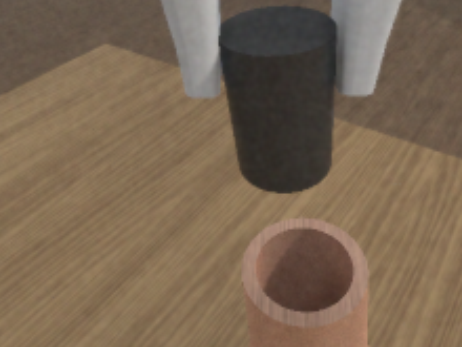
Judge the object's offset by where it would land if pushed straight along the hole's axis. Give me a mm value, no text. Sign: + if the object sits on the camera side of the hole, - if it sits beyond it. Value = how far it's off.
-5
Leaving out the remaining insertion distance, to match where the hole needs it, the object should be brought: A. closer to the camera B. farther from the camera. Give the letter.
A
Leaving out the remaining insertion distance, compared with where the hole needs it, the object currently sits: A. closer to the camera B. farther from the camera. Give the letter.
B
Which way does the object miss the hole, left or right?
left
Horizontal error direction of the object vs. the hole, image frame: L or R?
L
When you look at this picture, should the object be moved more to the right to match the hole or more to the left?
right
